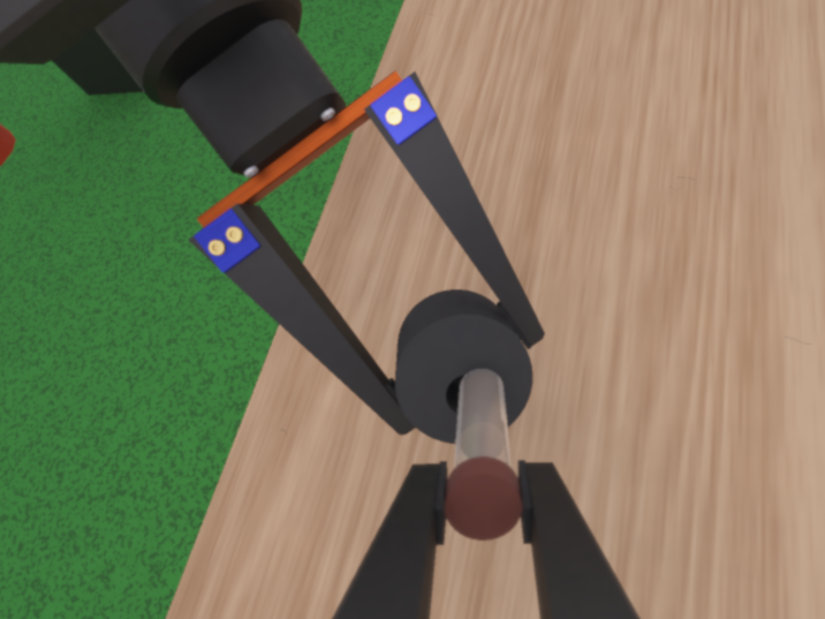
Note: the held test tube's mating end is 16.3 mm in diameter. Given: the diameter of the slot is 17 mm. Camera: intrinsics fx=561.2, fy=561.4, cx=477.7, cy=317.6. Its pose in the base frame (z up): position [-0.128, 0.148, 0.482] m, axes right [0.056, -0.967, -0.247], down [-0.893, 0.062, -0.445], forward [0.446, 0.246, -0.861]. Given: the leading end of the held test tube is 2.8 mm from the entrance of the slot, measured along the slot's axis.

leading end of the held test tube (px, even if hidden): x=481, y=387
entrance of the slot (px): x=468, y=395
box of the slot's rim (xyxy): [445, 374, 490, 415]
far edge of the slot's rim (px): x=473, y=414
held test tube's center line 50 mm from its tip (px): x=482, y=459
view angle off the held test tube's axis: 24 degrees
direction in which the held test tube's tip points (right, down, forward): [0.00, -0.30, 0.95]
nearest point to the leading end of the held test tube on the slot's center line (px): x=468, y=398
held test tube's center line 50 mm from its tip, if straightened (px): x=502, y=453
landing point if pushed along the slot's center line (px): x=480, y=384

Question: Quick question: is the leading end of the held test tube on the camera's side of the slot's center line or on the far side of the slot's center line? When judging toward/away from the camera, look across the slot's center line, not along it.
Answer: camera's side

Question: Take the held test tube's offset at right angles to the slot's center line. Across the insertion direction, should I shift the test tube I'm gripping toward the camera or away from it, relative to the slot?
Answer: I should shift it away from the camera.

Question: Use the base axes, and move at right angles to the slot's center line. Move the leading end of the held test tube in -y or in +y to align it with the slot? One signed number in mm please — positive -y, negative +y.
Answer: -5.0

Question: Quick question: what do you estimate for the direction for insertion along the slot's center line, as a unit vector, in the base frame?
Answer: [0.66, 0.33, -0.68]

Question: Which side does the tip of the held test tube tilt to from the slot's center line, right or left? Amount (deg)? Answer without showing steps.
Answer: right, 7 degrees

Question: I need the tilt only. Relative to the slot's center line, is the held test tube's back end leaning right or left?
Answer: left

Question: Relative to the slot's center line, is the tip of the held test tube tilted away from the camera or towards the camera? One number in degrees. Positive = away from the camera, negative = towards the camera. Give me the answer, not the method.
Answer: 0

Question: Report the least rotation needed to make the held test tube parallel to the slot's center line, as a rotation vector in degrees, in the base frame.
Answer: [5, 1, 5]
